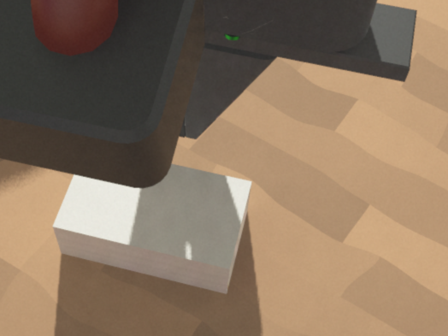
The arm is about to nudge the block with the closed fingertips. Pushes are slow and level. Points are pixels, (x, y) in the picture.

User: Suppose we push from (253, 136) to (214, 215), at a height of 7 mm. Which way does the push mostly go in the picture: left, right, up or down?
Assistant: down

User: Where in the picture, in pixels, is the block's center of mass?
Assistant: (155, 217)

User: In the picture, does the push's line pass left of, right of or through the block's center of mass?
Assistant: Right of it

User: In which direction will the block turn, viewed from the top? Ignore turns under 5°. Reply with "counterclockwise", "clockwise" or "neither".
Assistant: clockwise
